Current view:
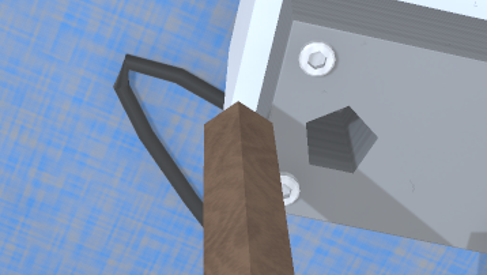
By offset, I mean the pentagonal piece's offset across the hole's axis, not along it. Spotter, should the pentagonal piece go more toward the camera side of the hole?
No
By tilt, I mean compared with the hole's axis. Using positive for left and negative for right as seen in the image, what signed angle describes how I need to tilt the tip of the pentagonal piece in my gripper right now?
-3°
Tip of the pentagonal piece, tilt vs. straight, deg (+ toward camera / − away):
3°
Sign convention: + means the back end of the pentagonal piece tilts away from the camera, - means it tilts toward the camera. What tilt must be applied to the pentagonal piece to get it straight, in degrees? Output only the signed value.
-3
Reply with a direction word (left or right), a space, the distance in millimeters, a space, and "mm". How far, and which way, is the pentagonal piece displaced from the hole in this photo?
left 17.5 mm
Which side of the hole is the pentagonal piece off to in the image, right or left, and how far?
Left, 17.5 mm
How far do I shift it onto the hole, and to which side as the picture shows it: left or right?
17.5 mm to the right
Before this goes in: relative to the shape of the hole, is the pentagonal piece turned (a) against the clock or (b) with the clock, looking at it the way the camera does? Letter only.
a
